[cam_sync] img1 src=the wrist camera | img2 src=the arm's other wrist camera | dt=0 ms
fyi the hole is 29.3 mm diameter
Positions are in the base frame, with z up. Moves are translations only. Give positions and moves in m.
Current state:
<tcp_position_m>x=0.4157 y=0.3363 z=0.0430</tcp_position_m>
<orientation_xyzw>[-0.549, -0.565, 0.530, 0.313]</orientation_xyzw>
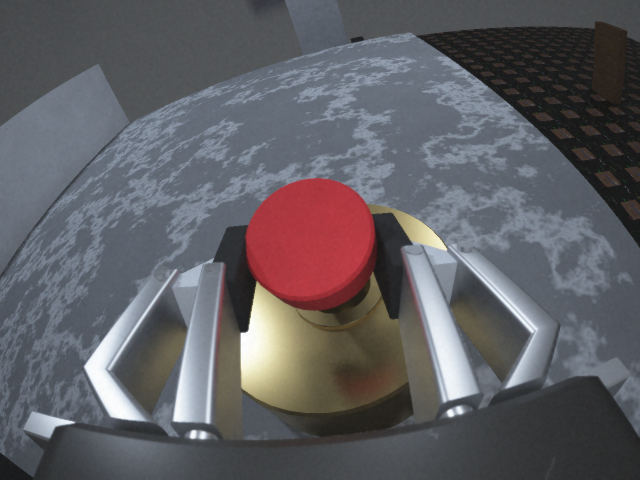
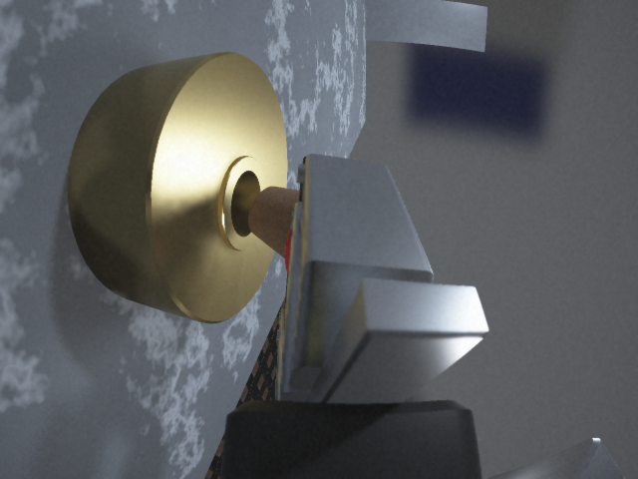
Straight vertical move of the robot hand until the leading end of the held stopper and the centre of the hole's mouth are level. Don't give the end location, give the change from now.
x=0.0000 y=0.0000 z=-0.0111
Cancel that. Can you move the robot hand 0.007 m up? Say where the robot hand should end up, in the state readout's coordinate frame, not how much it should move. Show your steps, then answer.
Now at x=0.4157 y=0.3363 z=0.0430
Move by x=0.0000 y=0.0000 z=0.0070
x: 0.4157 + 0.0000 = 0.4157
y: 0.3363 + 0.0000 = 0.3363
z: 0.0430 + 0.0070 = 0.0500
So: x=0.4157 y=0.3363 z=0.0500
